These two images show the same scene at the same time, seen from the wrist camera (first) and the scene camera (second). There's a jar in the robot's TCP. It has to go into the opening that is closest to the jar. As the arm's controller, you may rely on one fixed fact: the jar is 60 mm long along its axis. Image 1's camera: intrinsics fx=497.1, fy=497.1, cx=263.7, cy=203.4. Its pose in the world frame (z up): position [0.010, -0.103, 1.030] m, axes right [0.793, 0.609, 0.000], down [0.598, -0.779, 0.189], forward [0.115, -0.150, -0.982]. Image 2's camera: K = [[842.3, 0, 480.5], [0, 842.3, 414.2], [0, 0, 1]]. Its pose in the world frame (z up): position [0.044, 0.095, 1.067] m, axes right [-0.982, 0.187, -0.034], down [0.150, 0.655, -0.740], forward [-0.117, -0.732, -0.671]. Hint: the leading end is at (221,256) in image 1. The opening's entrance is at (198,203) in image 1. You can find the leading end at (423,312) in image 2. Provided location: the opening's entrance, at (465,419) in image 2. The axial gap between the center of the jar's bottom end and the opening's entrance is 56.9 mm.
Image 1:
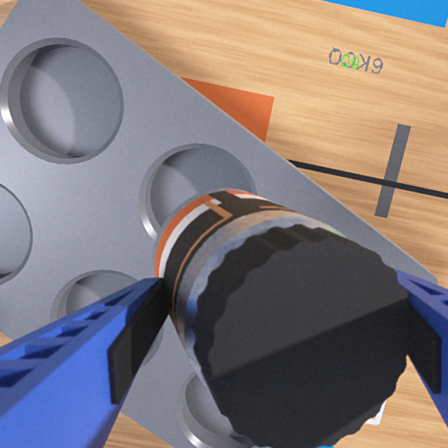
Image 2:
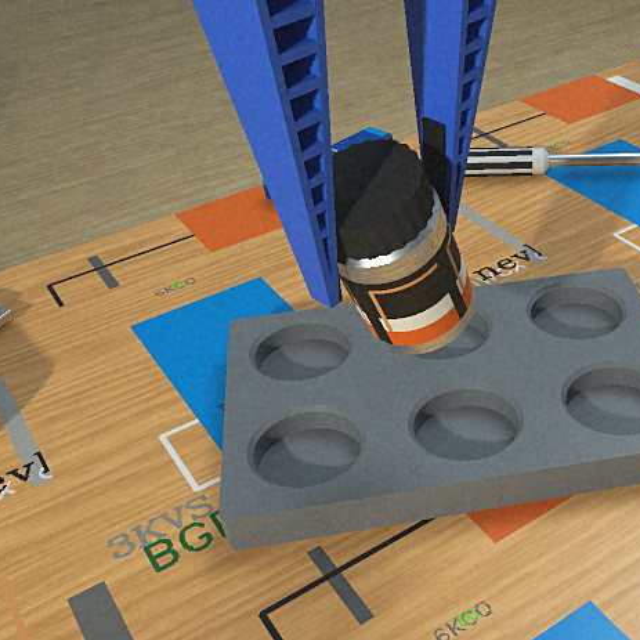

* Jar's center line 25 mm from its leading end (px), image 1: (250,283)
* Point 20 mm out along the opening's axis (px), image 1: (190,214)
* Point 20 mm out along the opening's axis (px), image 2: (463,380)
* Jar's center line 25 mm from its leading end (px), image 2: (400,264)
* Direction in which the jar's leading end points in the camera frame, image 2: [0.23, 0.51, 0.83]
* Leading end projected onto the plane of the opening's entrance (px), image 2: (435,434)
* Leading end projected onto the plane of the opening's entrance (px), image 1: (234,212)
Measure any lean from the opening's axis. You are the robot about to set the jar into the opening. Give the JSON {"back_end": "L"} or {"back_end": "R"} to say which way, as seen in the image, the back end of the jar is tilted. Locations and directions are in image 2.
{"back_end": "L"}
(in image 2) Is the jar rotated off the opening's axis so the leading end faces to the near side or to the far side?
Far side
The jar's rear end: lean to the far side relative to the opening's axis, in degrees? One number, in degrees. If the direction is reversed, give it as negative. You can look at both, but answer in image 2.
-15
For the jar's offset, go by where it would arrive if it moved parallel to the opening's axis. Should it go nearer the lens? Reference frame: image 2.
No
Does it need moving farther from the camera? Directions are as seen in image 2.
Yes.
